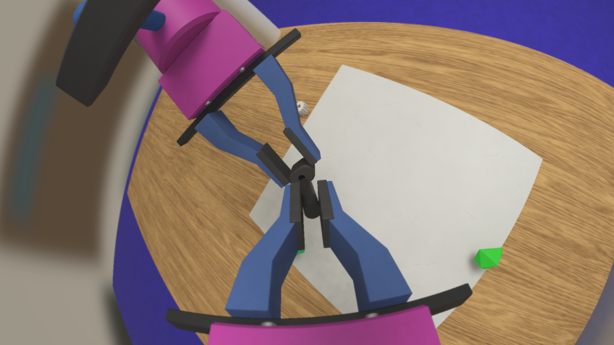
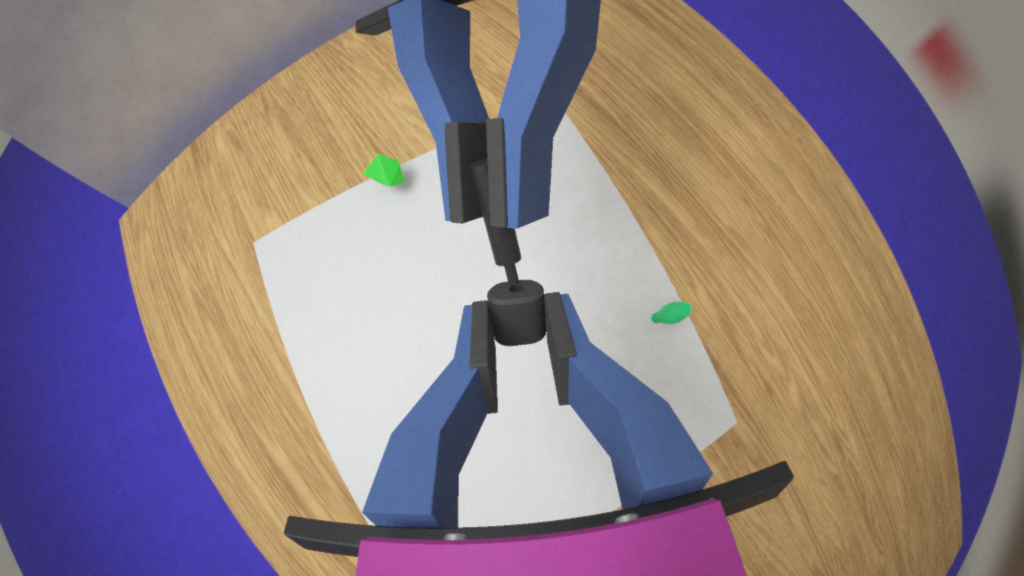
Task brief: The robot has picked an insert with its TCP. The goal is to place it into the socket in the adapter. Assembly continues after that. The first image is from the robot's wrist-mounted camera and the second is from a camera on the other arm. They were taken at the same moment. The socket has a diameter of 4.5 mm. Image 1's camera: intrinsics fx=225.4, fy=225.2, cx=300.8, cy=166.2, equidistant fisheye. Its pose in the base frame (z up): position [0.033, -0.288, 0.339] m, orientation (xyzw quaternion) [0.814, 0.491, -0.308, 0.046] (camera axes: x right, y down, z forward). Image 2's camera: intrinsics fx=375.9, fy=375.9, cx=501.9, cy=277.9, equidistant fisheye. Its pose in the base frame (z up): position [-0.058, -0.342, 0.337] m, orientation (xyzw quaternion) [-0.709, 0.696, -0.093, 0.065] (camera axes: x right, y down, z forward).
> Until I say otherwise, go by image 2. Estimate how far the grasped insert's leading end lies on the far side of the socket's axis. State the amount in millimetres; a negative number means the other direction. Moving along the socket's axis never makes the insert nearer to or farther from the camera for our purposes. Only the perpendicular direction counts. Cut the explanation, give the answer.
2
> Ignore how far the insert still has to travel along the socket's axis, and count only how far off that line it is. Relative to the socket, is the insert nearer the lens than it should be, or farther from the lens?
Farther
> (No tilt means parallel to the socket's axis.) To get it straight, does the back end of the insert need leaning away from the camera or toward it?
Toward the camera
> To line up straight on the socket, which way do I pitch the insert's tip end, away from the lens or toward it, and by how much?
Away from the lens, 4.8°
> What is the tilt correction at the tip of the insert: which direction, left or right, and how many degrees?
Left, 6.1°
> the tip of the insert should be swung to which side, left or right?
left
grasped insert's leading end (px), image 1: [304, 180]
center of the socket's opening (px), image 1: [301, 178]
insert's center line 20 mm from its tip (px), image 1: [307, 192]
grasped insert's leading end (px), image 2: [513, 282]
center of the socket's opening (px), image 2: [516, 288]
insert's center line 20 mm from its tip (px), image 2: [501, 230]
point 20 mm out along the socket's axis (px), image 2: [510, 237]
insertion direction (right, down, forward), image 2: [0.11, 0.83, 0.55]
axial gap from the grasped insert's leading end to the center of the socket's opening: 1 mm
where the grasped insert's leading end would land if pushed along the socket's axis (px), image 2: [514, 284]
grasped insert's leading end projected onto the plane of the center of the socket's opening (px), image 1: [304, 180]
